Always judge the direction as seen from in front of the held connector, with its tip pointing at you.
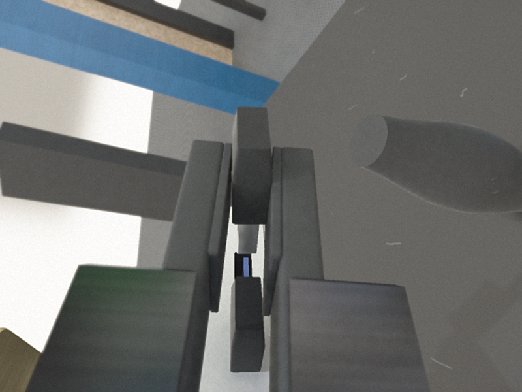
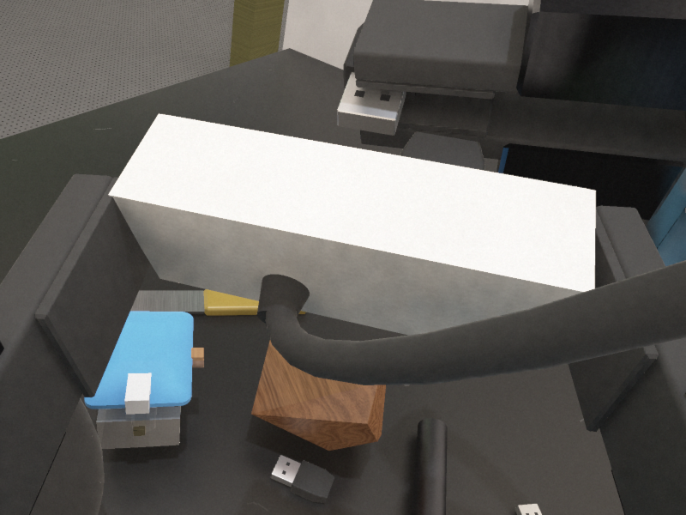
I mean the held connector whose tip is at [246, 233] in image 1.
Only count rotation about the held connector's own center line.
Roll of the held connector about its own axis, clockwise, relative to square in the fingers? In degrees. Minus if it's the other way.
+5

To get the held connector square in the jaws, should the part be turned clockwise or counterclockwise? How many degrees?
counterclockwise, 5 degrees
